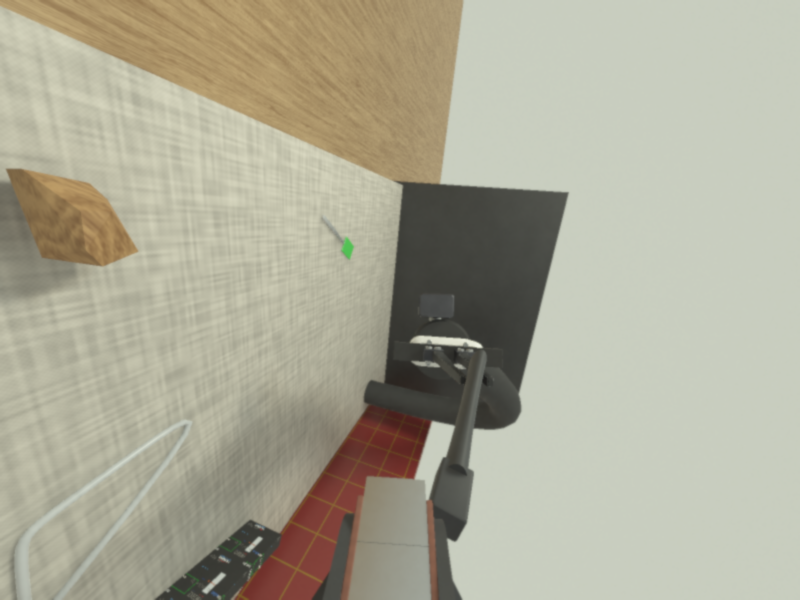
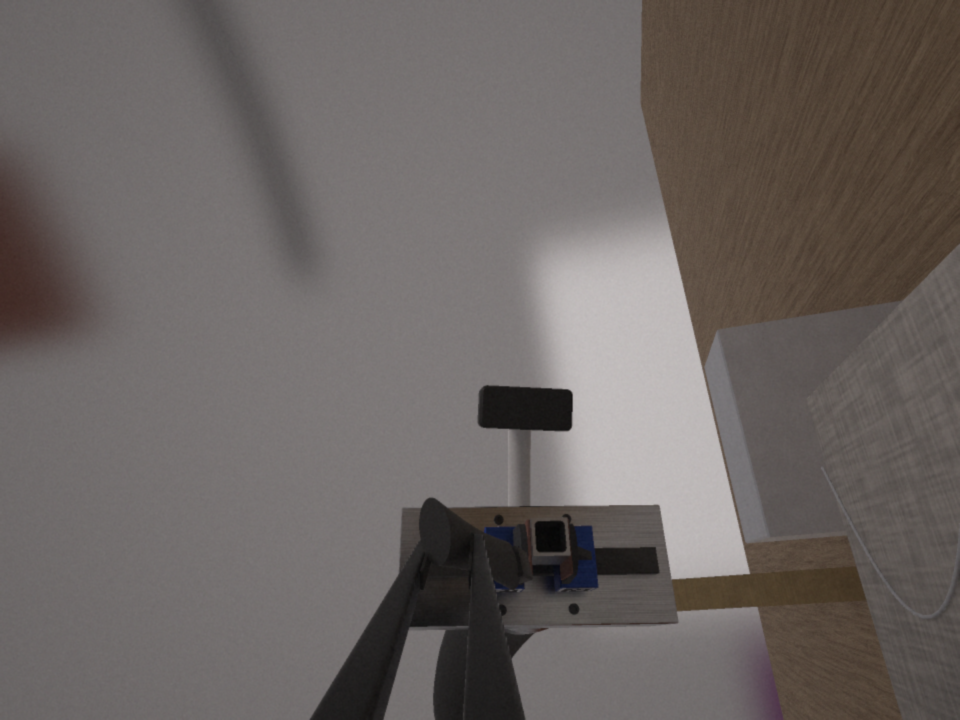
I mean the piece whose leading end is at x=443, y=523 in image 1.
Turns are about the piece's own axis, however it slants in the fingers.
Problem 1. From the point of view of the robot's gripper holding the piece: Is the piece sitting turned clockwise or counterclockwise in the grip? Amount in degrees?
counterclockwise, 11°
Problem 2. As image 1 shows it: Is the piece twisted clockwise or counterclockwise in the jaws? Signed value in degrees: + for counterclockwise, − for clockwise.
-11
